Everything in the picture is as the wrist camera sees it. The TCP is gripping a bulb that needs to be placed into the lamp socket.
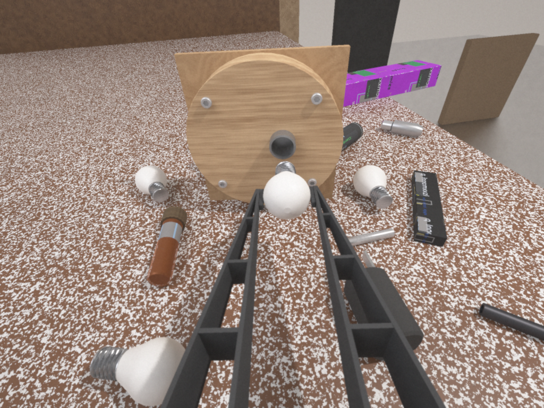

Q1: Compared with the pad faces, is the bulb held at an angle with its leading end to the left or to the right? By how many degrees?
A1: 0°

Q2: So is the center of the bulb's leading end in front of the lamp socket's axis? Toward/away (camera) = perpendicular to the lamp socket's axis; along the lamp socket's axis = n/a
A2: No

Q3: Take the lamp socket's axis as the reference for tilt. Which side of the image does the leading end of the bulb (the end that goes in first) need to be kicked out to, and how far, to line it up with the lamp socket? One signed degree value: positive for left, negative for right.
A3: -2°

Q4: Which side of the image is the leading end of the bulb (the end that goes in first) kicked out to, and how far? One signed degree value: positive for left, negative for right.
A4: 2°
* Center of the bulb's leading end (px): (285, 169)
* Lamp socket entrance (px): (282, 147)
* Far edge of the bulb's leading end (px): (285, 178)
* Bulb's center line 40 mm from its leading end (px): (287, 205)
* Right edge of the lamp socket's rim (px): (293, 147)
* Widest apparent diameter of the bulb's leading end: 20 px
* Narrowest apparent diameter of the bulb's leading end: 17 px
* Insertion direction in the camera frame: [0.04, -0.64, 0.77]
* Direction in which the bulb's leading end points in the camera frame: [0.01, -0.60, 0.80]
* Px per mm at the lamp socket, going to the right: 1.5
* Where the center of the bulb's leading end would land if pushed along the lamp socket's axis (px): (285, 163)
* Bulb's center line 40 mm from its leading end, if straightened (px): (285, 207)
